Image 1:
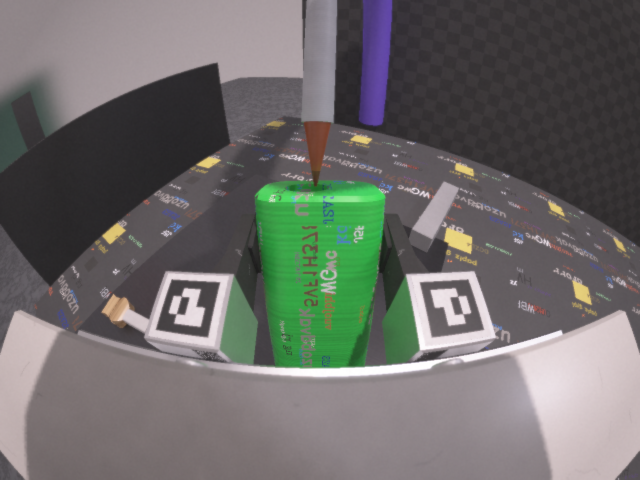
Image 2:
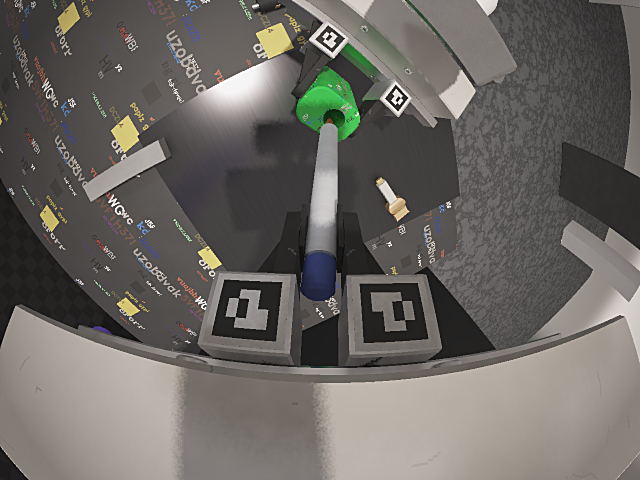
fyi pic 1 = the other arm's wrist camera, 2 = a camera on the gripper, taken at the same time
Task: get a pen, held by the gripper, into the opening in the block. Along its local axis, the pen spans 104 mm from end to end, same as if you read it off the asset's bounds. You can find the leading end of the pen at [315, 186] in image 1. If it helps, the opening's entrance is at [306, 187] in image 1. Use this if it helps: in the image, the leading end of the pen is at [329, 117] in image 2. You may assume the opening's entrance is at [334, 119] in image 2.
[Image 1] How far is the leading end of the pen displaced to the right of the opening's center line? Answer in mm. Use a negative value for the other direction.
2
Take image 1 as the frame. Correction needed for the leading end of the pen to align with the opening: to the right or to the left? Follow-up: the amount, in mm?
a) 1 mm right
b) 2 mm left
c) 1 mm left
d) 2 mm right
b
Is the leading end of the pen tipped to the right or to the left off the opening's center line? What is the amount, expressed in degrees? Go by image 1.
left, 2 degrees
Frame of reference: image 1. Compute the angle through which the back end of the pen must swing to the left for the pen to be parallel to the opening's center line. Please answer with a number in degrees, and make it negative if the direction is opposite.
2
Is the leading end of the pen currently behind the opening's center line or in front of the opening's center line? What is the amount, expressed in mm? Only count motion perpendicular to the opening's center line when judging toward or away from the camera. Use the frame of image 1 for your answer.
behind, 1 mm
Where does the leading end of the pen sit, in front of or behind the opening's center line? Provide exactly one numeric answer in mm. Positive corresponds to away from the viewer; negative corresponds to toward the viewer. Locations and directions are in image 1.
1
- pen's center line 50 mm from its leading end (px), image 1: [321, 14]
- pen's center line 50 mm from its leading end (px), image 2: [326, 166]
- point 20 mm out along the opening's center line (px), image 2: [335, 134]
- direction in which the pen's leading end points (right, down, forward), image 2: [0.06, -0.76, 0.65]
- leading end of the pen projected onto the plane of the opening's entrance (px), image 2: [329, 117]
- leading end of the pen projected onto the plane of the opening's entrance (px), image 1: [315, 186]
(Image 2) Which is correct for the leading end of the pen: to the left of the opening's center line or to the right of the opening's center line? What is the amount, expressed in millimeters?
left, 2 mm
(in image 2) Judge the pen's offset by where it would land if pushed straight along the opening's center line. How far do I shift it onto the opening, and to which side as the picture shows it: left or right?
2 mm to the right
